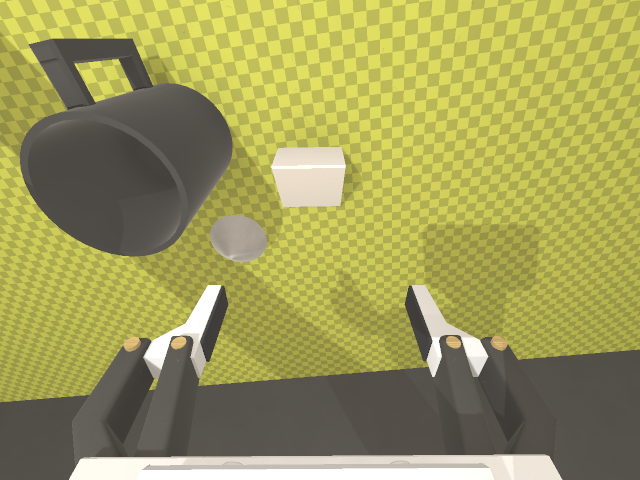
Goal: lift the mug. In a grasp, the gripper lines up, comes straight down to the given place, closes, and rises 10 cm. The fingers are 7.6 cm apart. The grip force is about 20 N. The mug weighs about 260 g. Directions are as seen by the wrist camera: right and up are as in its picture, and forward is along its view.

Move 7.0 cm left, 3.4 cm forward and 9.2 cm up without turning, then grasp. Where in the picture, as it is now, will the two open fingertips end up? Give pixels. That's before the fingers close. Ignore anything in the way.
(115, 111) and (258, 112)

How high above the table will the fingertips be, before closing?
7.8 cm

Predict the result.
A finger hits the mug on the way in.

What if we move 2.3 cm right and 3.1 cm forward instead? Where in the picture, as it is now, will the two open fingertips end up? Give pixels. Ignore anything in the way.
(288, 284) and (433, 284)

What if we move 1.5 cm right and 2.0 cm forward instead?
(269, 287) and (425, 287)
